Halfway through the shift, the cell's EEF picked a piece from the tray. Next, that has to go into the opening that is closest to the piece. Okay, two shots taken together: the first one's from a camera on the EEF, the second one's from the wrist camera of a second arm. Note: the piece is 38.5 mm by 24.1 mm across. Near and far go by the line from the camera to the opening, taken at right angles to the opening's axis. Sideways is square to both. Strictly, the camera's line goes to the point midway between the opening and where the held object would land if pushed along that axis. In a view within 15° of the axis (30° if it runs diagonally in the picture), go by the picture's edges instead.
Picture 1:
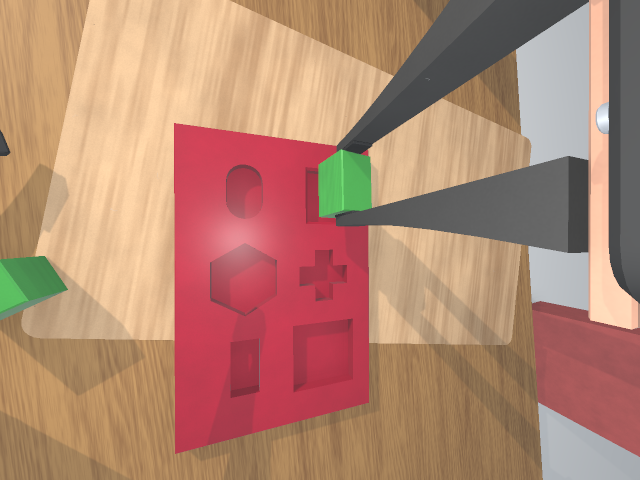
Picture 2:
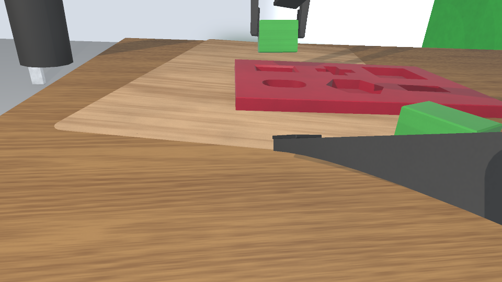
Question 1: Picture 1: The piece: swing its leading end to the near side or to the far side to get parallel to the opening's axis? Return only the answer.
Far side
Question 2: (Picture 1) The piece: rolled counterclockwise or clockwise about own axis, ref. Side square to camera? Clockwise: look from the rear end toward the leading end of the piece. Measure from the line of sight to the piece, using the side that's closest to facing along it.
Clockwise
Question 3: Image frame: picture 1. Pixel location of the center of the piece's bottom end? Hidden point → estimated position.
(332, 192)
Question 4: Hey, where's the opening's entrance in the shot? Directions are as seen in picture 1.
(323, 196)
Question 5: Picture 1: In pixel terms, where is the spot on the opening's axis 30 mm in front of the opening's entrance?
(338, 189)
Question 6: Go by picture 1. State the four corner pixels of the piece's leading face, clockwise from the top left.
(318, 166), (343, 171), (344, 218), (319, 216)
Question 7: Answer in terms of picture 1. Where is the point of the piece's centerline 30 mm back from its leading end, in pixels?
(356, 182)
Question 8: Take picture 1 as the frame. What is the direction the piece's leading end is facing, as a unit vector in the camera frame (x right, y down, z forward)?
[-0.49, 0.05, 0.87]
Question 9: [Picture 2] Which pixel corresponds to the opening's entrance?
(275, 68)
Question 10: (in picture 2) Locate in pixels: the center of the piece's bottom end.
(277, 52)
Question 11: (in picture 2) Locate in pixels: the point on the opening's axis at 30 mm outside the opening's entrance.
(278, 38)
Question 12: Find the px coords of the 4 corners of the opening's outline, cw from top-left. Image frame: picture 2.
(255, 64), (292, 66), (297, 71), (257, 70)
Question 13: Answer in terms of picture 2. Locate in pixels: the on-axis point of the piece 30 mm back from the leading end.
(277, 22)
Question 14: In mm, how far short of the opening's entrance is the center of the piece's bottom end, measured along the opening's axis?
16.3 mm
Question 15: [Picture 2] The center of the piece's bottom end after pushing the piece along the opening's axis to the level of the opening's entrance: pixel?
(275, 68)
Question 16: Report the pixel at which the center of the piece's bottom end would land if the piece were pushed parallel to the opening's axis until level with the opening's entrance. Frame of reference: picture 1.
(324, 196)
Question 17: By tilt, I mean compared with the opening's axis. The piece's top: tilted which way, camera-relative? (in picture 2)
Away from the camera.
